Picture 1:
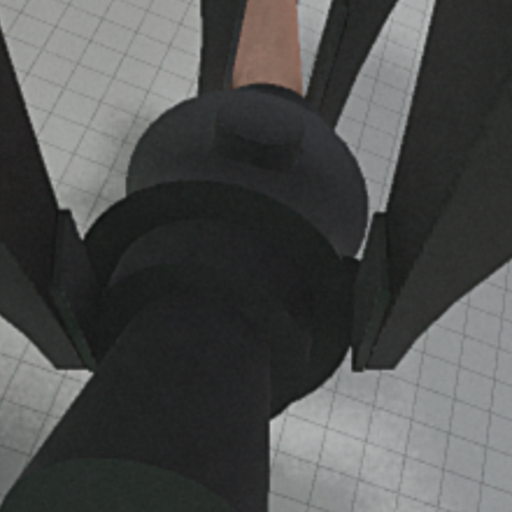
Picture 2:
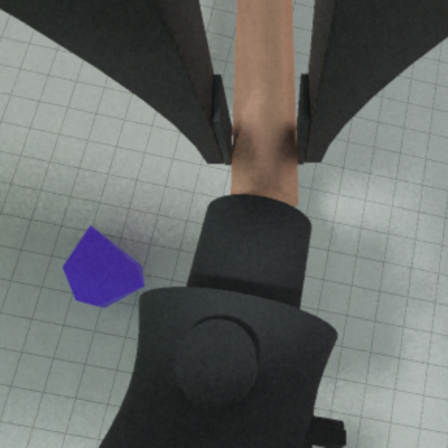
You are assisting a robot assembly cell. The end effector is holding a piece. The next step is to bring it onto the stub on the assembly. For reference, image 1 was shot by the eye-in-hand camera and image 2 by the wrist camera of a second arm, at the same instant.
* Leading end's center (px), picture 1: (266, 144)
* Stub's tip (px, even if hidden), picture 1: (264, 155)
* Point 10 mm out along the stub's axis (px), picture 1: (265, 187)
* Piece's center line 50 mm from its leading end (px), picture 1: (213, 306)
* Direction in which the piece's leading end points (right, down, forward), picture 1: [0.12, -0.60, 0.79]
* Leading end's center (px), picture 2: (259, 218)
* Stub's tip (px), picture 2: (264, 202)
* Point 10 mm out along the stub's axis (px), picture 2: (264, 243)
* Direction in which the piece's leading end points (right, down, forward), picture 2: [0.15, -0.83, 0.54]
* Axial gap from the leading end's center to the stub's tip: 6.2 mm
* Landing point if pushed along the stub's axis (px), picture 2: (259, 192)
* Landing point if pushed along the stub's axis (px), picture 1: (266, 125)

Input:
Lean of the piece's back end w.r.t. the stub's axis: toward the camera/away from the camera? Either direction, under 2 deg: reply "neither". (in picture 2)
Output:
Toward

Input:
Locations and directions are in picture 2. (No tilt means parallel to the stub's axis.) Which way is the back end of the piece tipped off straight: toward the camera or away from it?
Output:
The back end is tipped toward the camera.

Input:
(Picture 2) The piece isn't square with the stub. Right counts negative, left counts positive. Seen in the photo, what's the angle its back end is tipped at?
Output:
11°

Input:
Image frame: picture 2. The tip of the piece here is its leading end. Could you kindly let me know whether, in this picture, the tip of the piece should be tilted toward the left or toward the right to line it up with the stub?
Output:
The tip should be tilted toward the left.

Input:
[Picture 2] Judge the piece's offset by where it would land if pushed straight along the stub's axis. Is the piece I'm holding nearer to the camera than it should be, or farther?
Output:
It's nearer than it should be.
